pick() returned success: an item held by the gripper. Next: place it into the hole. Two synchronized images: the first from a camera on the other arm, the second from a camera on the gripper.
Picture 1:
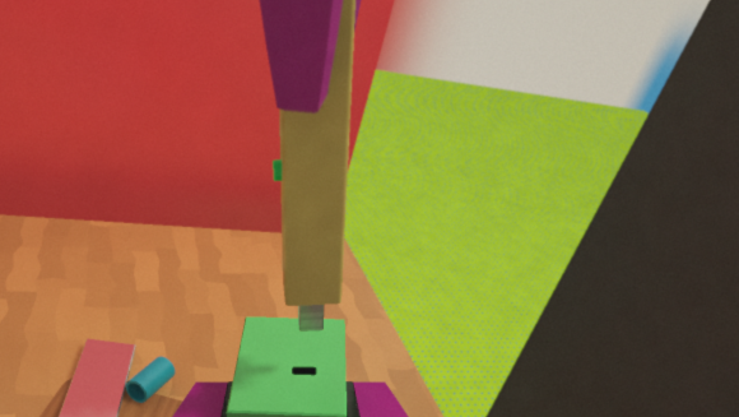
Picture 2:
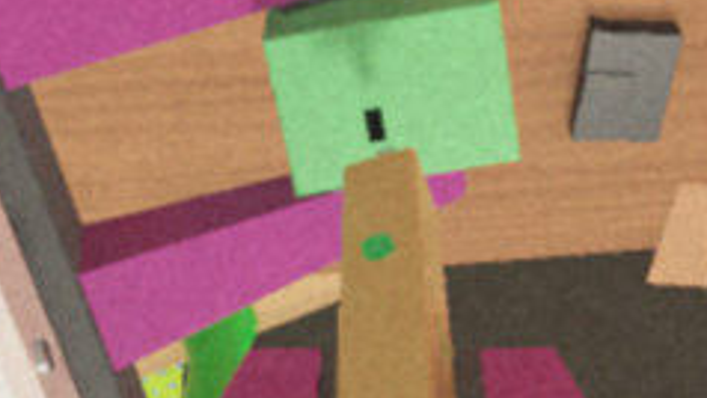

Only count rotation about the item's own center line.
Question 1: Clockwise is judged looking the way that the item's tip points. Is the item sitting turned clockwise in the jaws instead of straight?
No

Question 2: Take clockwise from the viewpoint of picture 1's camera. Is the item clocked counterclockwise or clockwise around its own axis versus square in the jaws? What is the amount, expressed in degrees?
Counterclockwise, 17°

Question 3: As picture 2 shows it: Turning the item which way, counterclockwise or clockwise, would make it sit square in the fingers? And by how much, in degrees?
Clockwise, 17°
